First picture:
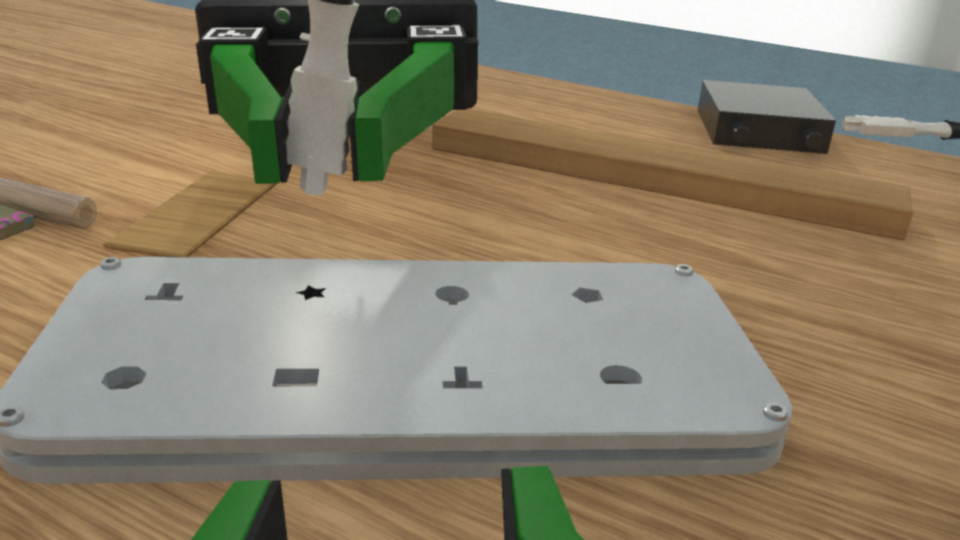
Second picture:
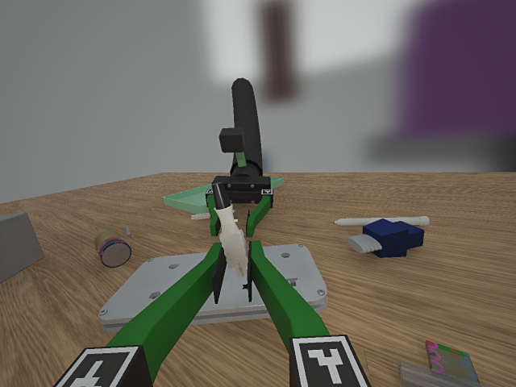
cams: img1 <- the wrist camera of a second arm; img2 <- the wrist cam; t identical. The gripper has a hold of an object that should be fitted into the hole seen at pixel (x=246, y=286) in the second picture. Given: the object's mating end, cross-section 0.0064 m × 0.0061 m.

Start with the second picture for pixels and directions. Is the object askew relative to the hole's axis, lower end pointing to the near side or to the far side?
Near side
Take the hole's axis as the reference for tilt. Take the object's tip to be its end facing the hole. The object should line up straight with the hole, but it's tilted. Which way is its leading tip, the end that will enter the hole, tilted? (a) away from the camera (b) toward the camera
b
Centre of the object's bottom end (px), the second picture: [242, 273]
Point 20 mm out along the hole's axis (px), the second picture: [243, 261]
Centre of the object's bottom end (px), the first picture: [313, 191]
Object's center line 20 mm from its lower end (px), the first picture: [321, 110]
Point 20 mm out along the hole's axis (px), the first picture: [309, 214]
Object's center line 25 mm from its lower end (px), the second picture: [232, 237]
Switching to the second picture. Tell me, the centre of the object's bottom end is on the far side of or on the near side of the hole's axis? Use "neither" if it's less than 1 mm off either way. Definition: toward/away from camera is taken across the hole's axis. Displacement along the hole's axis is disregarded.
Near side
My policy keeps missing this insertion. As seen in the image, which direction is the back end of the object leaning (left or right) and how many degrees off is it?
Left, 7 degrees
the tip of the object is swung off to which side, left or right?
right
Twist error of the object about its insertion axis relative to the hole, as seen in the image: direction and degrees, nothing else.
clockwise 12°
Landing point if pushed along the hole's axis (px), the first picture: [315, 266]
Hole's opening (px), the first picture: [312, 292]
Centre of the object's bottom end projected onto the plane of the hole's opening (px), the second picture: [246, 300]
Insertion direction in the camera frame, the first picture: [-0.06, 0.89, 0.45]
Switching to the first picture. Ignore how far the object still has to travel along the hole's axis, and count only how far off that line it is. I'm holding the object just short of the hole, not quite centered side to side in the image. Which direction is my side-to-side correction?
Leftward.
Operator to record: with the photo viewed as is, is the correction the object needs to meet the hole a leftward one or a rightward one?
Leftward
